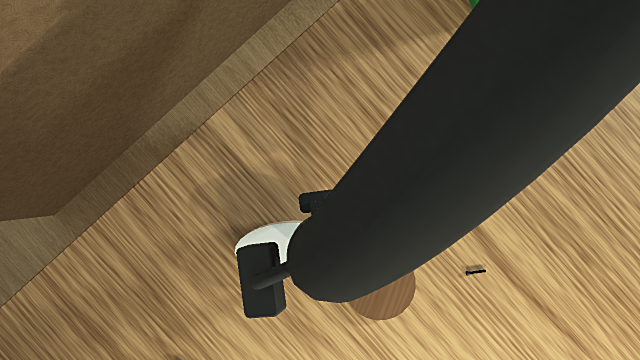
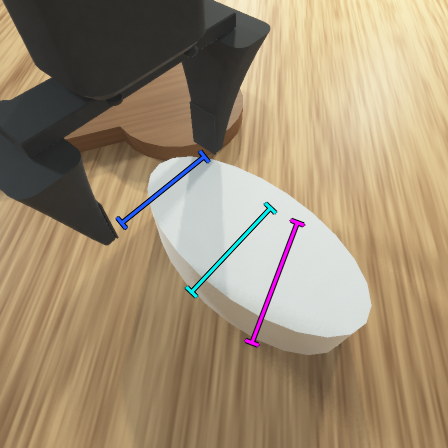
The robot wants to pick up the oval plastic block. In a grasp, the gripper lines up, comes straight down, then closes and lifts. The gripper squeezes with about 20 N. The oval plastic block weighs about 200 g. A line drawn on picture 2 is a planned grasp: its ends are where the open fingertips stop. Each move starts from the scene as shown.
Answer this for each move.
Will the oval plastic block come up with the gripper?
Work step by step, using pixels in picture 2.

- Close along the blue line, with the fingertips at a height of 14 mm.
Open fingertips: [121, 223] and [204, 156]
Way in: clear.
The fingers overlap it by 22 mm from their tips.
They meet a corner or a slope.
That's too steep for friction to hold.
Answer: No.

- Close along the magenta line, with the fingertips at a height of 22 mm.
Open fingertips: [251, 342] and [297, 222]
Way in: a finger hits the oval plastic block at [287, 202].
Answer: No.
